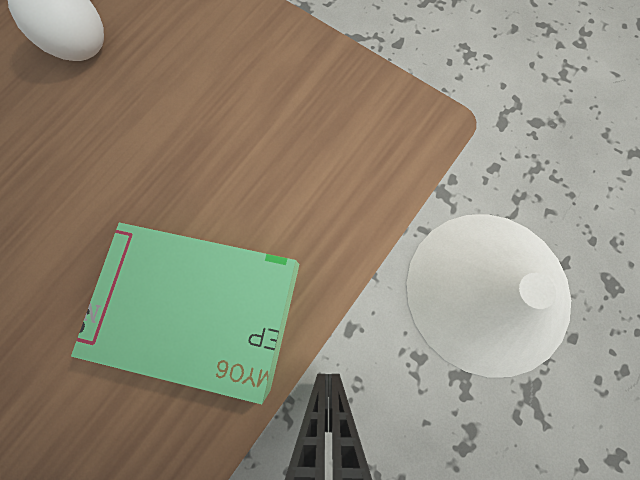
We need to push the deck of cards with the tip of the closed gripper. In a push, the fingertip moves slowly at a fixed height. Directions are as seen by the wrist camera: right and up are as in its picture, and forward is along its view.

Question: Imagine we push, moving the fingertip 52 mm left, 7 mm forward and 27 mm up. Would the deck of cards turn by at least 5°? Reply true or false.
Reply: false
